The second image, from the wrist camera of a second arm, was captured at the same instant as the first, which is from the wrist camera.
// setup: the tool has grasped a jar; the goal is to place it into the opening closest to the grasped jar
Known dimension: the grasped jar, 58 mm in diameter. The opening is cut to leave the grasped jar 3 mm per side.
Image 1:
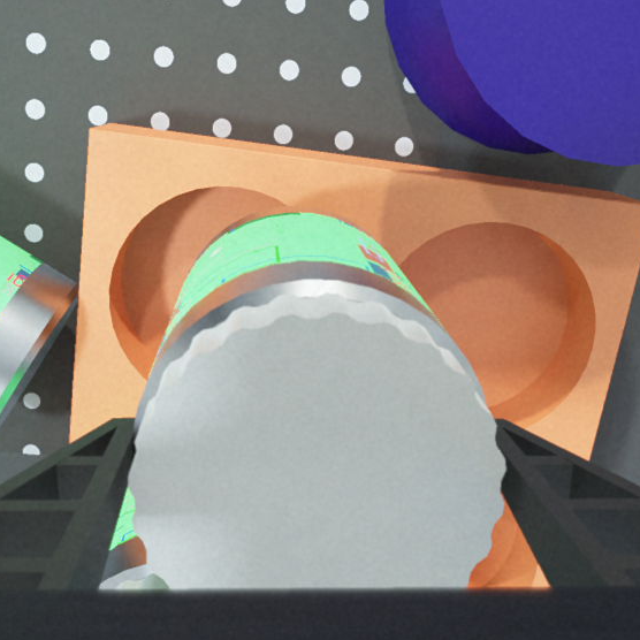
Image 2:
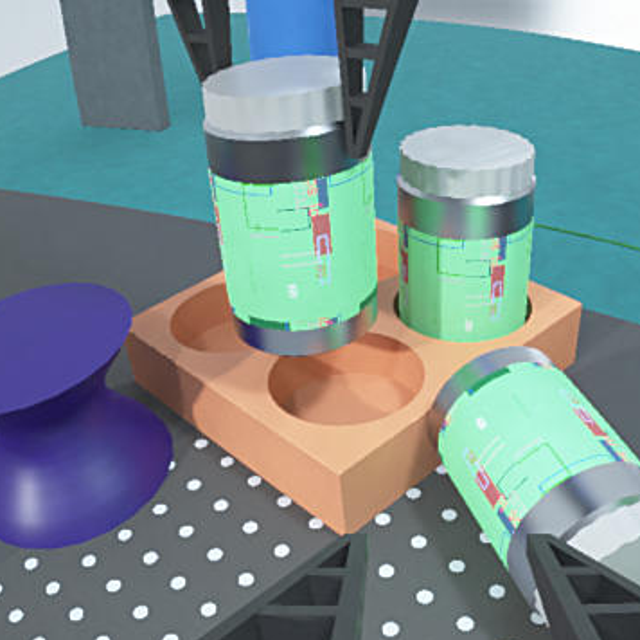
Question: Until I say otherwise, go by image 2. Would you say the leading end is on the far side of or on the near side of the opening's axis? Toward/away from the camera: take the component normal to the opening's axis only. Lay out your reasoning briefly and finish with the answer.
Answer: Image 2: leading end at (306, 317), opening at (346, 374)
Image 1: leading end at (293, 319), opening at (225, 303)
Let g be the gap along the axis, d the offset away from image 2's camera, and s the offset to the right in image 2
s ≈ -13.8 mm
In image 2 it looks 24.0 mm out along the axis: 0.81 g + 0.59 d + 0.02 s = 24.0
In image 1 it looks 17.7 mm across the axis (right is positive): 0.8 d - 0.6 s = 17.7
Solving: g = 21.4 mm, d = 11.8 mm
Answer: Far side
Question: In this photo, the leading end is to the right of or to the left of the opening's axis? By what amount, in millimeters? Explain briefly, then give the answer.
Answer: Leading end at (306, 317), opening at (346, 374)
Gap along the axis ≈ 21.4 mm
Pushed straight in, it lands at (310, 361)
Its miss has a component of 33.6 px left
Scale that way ≈ 2.44 px/mm
Offset = 33.6 / 2.44 = 13.8 mm
Answer: Left, 13.8 mm
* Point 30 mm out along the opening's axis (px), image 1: (220, 332)
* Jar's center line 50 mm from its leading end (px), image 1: (302, 384)
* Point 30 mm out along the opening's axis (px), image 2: (341, 311)
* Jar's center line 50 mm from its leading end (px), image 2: (294, 203)
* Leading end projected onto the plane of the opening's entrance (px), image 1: (290, 299)
